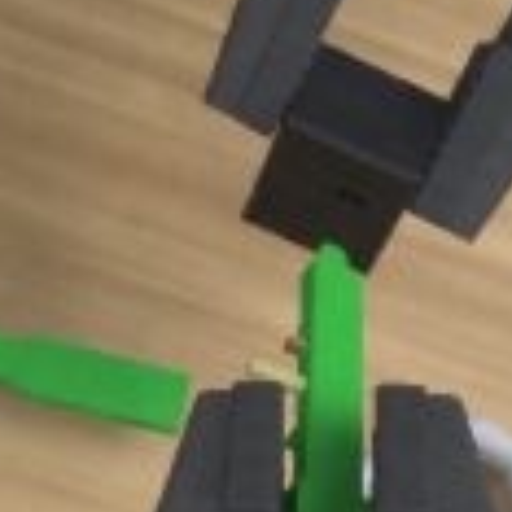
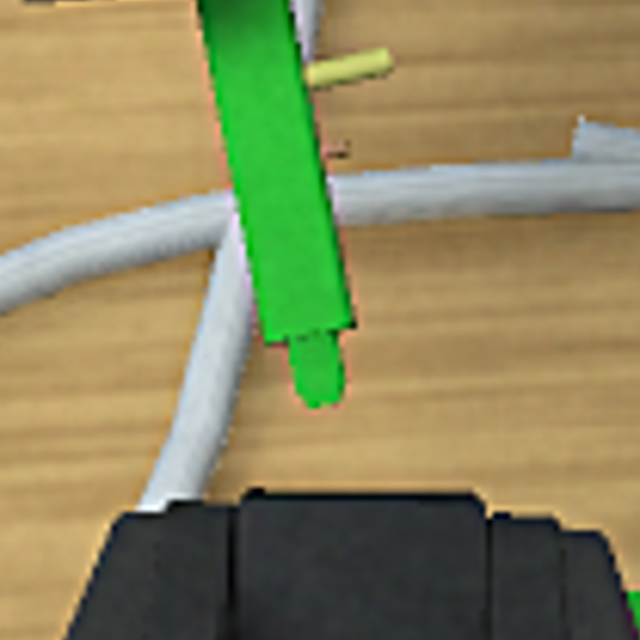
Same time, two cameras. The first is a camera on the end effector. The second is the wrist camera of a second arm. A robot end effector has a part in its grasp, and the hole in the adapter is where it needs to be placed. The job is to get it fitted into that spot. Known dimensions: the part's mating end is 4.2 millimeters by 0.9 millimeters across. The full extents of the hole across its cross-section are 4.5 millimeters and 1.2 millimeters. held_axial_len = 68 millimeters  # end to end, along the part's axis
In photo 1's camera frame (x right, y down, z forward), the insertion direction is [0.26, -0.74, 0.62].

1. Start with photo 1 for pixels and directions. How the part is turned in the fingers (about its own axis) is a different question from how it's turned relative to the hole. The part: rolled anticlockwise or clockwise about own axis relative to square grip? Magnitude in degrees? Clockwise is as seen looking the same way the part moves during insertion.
Unclear from this view: somewhere between 50° clockwise and 8° clockwise. A closer look or another angle would help.
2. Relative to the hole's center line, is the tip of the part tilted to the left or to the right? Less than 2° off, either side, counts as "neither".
Left
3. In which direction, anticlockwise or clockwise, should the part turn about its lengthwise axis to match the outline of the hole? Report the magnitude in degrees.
Hard to tell from this view: probably between 23° clockwise and 19° anticlockwise. I'd look again from closer, or from another side.
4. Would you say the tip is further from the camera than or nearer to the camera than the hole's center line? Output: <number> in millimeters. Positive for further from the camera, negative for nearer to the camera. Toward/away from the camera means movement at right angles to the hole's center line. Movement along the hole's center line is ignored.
2
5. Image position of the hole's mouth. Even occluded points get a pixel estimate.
[352, 199]
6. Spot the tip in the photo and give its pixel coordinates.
[332, 247]
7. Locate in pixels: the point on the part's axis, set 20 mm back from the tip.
[330, 360]
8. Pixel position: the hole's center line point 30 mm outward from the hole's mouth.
[293, 360]
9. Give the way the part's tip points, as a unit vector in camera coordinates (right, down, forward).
[0.04, -0.76, 0.65]
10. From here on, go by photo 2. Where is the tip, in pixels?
[325, 405]
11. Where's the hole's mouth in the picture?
[324, 497]
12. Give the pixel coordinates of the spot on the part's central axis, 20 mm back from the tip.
[275, 161]
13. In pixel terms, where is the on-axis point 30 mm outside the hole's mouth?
[328, 125]
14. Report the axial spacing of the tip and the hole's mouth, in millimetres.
8
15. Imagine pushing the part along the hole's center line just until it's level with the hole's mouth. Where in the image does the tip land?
[324, 499]
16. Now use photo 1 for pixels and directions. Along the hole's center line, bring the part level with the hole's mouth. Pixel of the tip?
[346, 209]
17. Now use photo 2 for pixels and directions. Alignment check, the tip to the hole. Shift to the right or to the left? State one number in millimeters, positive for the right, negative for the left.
0
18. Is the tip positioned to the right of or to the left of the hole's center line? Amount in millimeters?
0 mm
